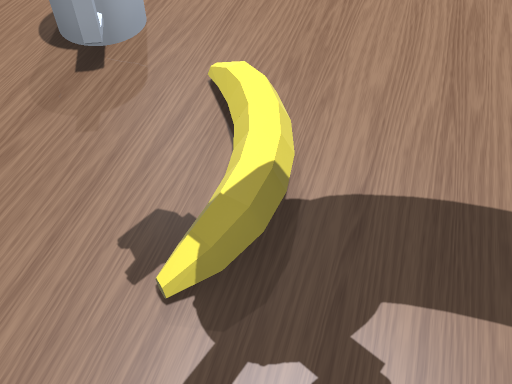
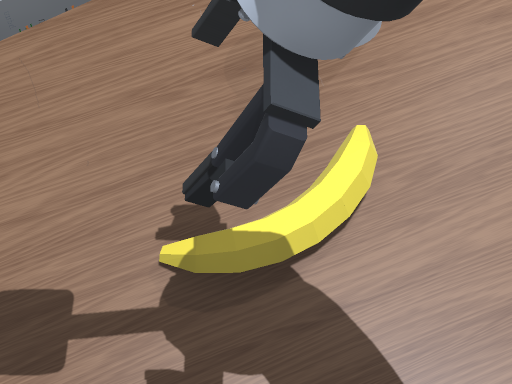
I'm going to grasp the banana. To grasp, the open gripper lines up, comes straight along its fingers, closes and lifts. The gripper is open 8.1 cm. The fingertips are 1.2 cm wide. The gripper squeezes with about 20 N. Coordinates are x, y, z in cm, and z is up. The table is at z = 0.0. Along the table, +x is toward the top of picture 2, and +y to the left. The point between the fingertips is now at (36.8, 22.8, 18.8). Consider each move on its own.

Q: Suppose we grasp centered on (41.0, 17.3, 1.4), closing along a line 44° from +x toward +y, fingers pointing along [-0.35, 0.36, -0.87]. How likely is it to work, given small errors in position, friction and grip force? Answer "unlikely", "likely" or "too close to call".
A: likely

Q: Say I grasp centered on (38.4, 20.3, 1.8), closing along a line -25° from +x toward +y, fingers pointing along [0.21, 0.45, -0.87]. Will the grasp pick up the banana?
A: No

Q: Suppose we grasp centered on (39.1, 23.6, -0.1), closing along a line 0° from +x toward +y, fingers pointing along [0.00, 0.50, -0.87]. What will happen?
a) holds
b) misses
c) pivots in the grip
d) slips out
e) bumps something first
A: e

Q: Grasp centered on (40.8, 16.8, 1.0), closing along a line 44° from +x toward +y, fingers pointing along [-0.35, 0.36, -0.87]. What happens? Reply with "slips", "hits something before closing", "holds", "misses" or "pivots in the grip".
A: holds

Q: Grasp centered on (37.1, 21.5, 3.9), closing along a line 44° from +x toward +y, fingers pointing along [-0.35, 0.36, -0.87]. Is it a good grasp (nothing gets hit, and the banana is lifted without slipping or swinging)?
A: No.

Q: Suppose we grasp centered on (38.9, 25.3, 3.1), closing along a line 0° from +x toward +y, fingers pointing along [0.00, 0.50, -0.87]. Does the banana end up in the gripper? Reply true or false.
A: false
